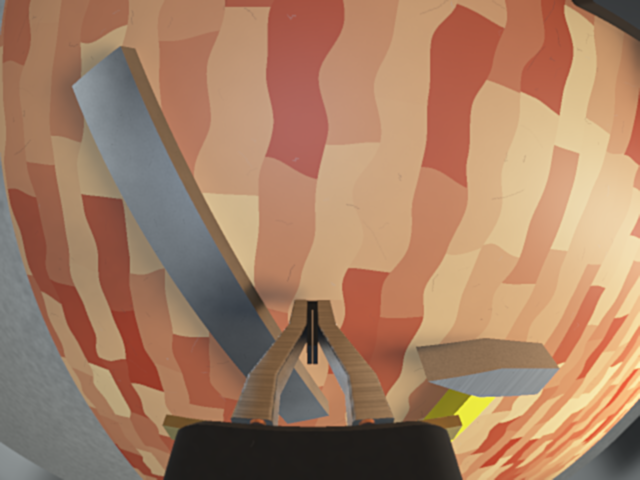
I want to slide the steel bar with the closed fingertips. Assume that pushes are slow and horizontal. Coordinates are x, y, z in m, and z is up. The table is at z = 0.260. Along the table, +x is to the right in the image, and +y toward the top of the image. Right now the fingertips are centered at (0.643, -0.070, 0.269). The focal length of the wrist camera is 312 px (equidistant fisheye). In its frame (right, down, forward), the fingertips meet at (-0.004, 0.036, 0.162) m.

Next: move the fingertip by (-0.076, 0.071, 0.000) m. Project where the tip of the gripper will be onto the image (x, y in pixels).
(149, 182)

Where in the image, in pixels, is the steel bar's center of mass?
(215, 285)

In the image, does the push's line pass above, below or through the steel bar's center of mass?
Above it

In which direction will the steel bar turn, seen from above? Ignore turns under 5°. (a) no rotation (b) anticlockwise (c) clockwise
b
